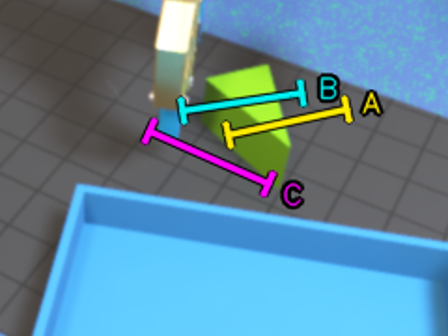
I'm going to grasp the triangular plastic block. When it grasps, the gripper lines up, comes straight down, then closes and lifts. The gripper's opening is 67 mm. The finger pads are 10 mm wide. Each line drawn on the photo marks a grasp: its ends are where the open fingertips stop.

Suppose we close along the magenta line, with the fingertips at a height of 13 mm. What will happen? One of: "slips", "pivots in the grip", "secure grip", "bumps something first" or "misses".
misses
